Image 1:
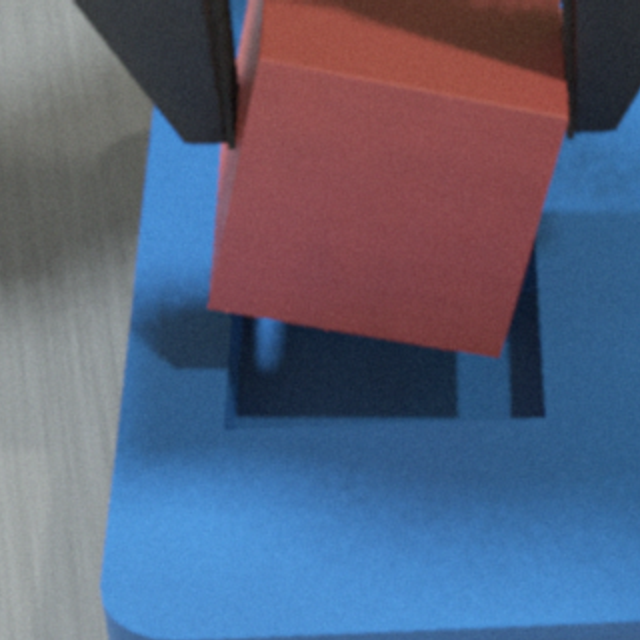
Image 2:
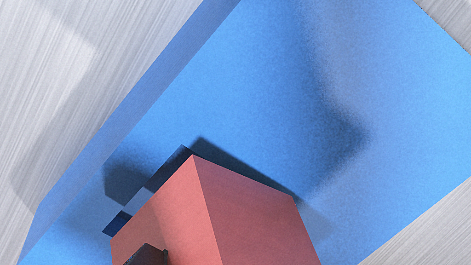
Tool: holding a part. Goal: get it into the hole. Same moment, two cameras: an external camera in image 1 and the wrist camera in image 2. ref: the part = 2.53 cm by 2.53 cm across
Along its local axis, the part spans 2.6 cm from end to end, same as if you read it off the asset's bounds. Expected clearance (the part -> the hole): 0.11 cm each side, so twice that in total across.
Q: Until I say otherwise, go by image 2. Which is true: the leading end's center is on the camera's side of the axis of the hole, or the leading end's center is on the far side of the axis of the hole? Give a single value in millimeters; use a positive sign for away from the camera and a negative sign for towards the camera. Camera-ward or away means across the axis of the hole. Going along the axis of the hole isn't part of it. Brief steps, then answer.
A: Image 2: leading end at [202, 217], hole at [195, 221]
Image 1: leading end at [356, 247], hole at [385, 327]
Let g be the gap along the axis, d the offset away from image 2's camera, and s the offset to the right in image 2
s ≈ 1.5 mm
In image 2 it looks -0.8 mm out along the axis: 0.68 g + 0.74 d - 0.01 s = -0.8
In image 1 it looks 7.2 mm out along the axis: 0.8 g - 0.49 d + 0.35 s = 7.2
Solving: g = 4.9 mm, d = -5.6 mm
So: -5.6
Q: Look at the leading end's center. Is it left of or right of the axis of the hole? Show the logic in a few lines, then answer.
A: Leading end at [202, 217], hole at [195, 221]
Gap along the axis ≈ 5.0 mm
Pushed straight in, it lands at [202, 200]
Its miss has a component of 7.5 px right
Scale that way ≈ 4.94 px/mm
Offset = 7.5 / 4.94 = 1.5 mm
So: right
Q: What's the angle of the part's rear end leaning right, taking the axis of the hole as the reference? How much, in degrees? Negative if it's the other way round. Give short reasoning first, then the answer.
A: Leading end at [202, 217]
10 mm back along its center line: [214, 260]
If it were straight, that would be at [203, 255]
The difference has a component of 10.7 px right
At about 5.64 px/mm, that's 10.7 / 5.64 = 1.9 mm
Its rear end leans asin(1.9 / 10) = 11° that way, so its leading end points left
So: +11
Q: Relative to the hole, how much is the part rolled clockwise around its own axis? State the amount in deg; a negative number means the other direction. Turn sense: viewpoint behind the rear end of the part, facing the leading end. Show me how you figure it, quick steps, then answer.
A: Across its leading end, its midline runs from [164, 254] to [245, 176]
Matched to the hole, that would run from [164, 254] to [245, 176]
So it's rolled about 0°
So: 0
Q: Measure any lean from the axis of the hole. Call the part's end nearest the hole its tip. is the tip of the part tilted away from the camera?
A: no
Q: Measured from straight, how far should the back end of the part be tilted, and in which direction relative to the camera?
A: 10°, toward the camera
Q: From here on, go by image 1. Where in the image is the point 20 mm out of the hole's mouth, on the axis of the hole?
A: [371, 136]
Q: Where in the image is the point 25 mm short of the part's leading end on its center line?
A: [414, 10]
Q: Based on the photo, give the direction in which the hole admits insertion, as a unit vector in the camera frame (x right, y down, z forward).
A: [-0.02, 0.74, 0.67]
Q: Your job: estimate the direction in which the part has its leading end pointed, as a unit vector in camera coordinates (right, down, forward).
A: [-0.27, 0.72, 0.64]
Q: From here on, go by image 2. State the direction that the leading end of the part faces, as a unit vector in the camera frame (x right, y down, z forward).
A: [-0.24, -0.67, 0.70]
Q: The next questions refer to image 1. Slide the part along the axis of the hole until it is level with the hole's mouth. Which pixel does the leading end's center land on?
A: [360, 292]
